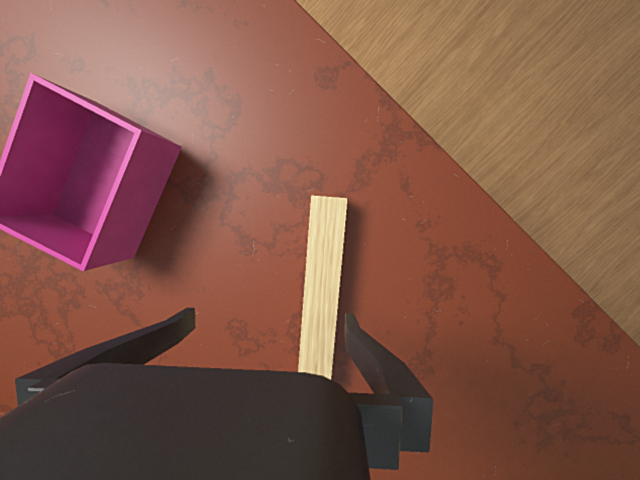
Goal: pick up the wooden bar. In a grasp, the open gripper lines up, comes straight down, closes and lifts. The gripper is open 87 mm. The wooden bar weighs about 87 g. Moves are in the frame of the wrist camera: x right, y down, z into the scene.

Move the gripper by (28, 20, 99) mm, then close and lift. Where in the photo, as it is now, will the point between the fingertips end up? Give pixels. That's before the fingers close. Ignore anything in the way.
(318, 311)

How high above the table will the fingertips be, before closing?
30 mm

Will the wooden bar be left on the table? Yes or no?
Yes

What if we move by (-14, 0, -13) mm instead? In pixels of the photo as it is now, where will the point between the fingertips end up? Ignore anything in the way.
(237, 328)

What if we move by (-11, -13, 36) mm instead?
(263, 287)

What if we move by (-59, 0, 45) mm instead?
(200, 303)

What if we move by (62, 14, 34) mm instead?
(366, 327)
